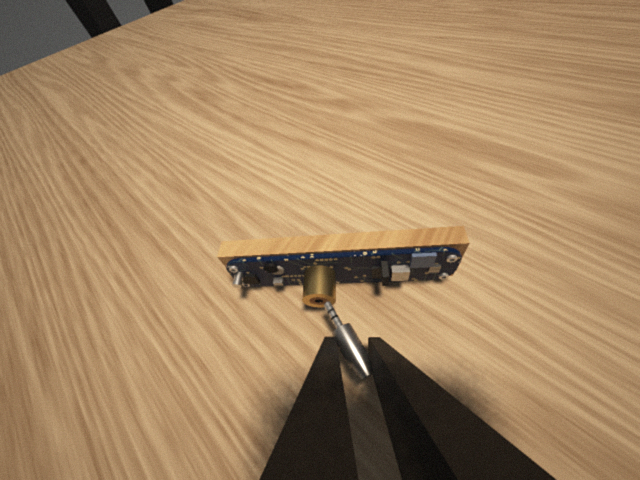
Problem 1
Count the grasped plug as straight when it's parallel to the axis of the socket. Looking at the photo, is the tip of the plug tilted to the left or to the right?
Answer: To the left.

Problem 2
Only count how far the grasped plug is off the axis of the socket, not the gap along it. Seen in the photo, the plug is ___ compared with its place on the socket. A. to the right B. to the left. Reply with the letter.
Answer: A

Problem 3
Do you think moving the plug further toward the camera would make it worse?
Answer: Yes

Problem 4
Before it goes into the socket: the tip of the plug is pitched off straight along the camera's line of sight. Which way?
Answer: Away from the lens
